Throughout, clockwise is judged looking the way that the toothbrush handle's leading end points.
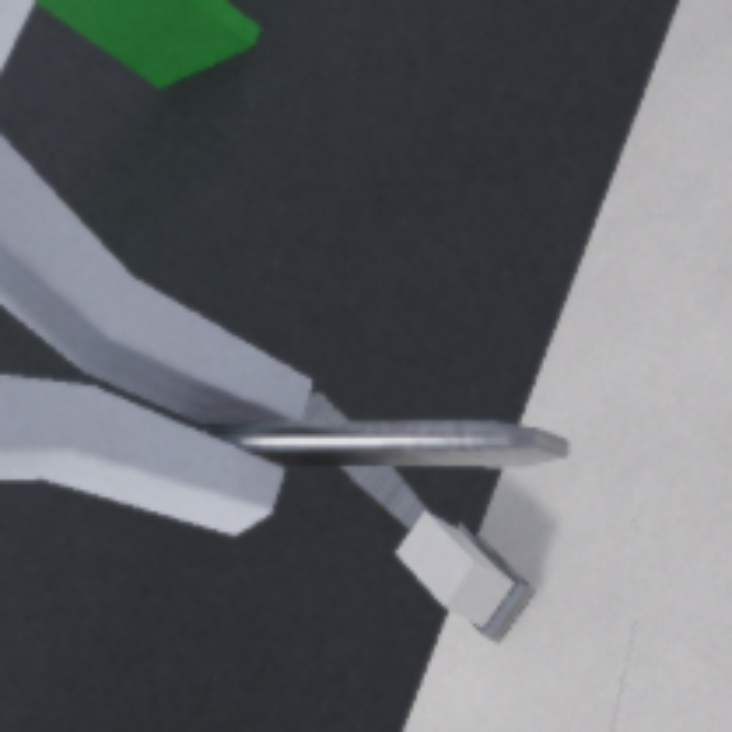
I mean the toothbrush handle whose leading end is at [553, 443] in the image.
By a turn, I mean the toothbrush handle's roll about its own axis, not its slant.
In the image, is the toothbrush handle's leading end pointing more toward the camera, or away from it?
toward

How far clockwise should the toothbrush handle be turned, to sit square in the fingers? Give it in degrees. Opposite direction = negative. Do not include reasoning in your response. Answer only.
-17
